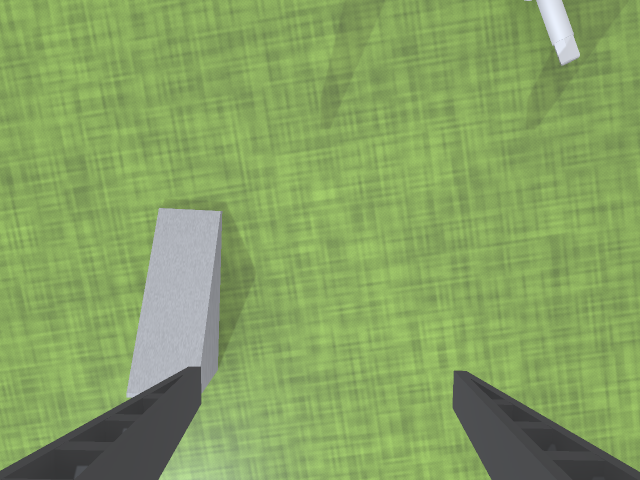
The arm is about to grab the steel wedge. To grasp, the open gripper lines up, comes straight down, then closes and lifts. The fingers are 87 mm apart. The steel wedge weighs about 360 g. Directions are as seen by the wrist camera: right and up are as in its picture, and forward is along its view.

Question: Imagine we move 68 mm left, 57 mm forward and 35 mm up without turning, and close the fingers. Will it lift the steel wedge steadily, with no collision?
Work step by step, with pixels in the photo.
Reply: Open fingertips: (99, 270) and (273, 272)
Their height above the table: 7 mm
Way in: clear.
The fingers overlap it by 10 mm from their tips.
Width at the pads: 31 mm
Once gripped, the pads press on it head-on.
Weight: about 360 g
Center of mass: (181, 318), 22 mm horizontally from the middle of where it's gripped
The pads can hold that.
Answer: Yes.
